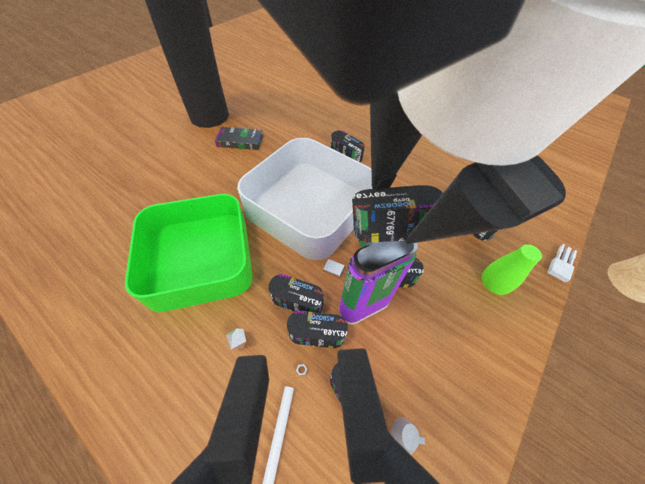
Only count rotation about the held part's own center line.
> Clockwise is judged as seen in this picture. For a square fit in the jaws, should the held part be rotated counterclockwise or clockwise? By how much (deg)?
29 deg counterclockwise
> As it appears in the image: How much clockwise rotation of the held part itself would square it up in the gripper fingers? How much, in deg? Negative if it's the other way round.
-29
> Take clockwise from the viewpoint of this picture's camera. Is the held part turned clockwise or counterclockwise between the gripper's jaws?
clockwise
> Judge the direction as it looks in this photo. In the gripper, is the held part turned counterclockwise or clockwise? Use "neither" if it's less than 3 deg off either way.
clockwise
